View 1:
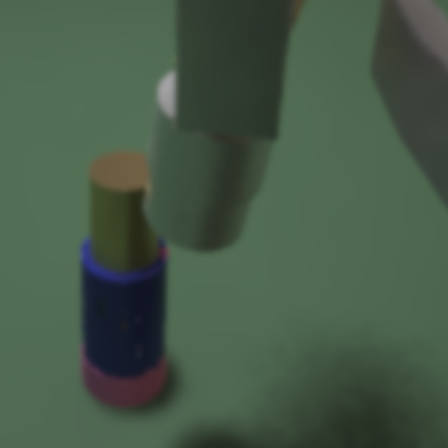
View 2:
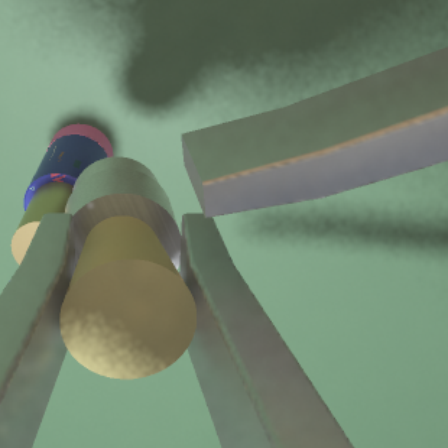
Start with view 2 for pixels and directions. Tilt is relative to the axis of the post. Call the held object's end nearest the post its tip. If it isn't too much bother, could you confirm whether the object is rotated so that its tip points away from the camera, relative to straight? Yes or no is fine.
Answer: Yes
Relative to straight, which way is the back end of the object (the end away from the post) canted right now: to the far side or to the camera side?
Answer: Camera side
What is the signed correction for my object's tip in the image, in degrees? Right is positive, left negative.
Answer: 6°
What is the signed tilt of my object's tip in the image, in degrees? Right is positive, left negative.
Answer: -6°
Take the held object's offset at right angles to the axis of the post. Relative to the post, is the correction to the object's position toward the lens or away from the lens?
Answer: Away from the lens
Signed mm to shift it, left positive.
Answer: 15.2 mm
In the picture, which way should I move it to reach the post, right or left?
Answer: left
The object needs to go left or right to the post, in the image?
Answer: Left
